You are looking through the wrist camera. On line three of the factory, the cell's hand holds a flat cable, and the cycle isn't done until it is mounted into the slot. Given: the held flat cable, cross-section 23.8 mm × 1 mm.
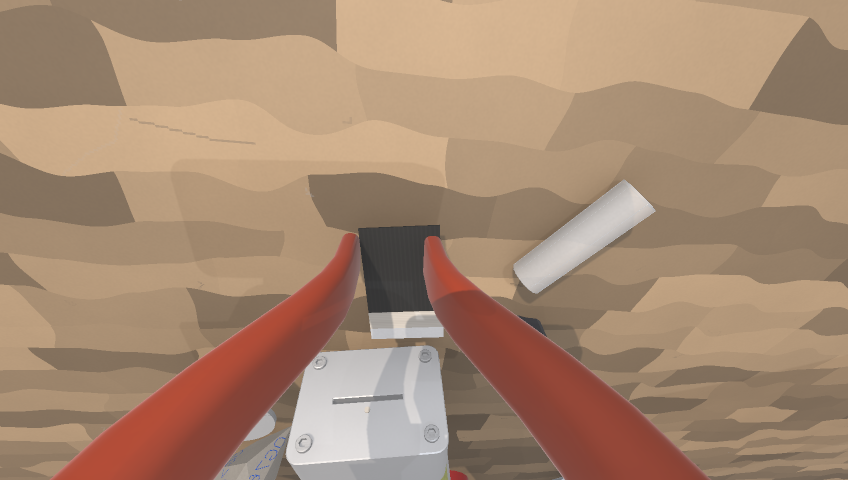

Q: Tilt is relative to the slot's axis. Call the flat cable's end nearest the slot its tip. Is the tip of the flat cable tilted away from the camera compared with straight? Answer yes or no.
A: no
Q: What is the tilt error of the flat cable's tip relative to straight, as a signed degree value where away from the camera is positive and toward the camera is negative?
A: -18°
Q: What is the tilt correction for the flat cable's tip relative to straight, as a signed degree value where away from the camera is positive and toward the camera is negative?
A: +18°
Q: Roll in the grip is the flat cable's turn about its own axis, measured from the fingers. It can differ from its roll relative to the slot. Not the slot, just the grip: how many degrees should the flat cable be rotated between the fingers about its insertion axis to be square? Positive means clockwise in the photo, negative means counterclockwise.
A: -6°
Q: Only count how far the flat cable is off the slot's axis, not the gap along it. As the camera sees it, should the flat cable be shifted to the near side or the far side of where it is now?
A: the near side
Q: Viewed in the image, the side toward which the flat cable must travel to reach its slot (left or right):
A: Left
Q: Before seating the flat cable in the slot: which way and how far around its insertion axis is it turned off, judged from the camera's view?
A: clockwise 5°
